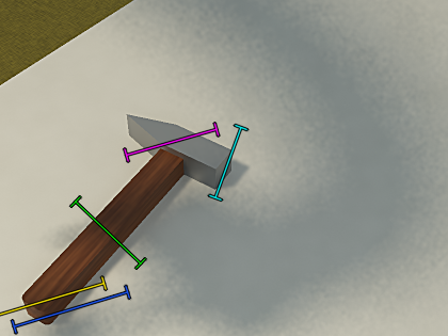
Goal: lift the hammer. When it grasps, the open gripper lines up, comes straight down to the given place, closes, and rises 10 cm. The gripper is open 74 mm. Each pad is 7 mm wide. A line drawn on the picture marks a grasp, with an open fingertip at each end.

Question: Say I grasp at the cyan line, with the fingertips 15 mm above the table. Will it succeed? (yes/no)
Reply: no
